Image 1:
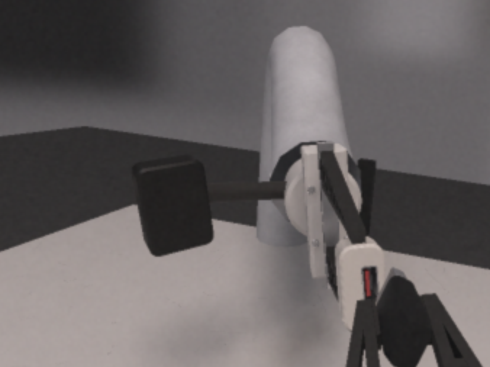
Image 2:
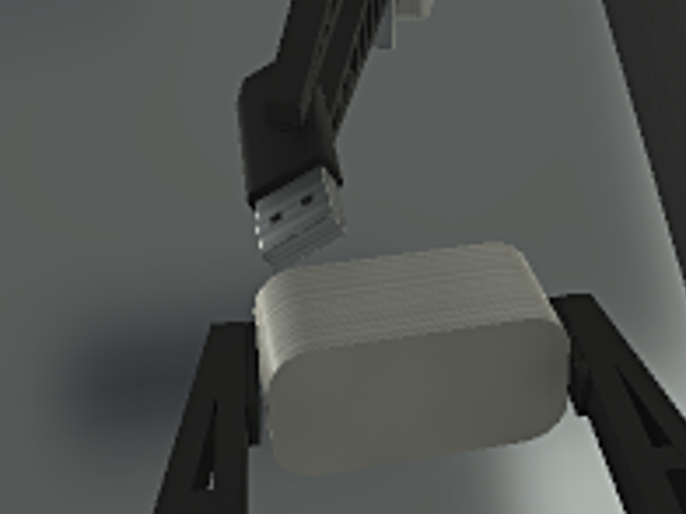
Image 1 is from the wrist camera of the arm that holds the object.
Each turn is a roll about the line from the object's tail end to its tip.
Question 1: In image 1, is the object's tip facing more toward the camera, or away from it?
Away
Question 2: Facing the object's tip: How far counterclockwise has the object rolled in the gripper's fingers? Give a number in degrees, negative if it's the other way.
30
